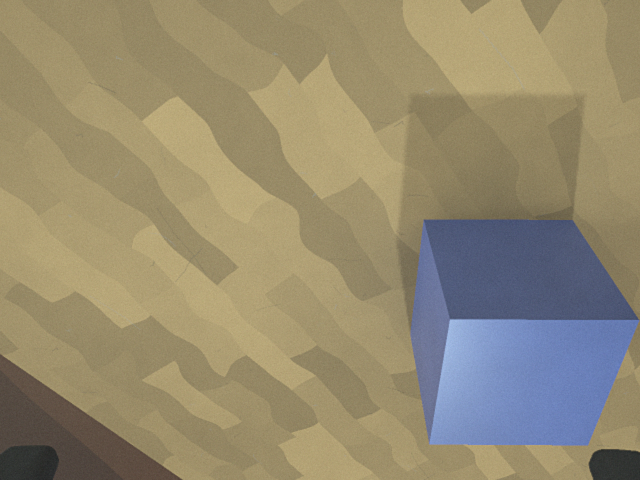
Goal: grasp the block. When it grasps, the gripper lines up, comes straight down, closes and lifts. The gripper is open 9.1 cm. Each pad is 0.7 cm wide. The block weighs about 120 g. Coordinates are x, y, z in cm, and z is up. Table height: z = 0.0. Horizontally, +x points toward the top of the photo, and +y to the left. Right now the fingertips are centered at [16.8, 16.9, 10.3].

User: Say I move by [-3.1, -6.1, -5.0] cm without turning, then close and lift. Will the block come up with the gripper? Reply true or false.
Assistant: false
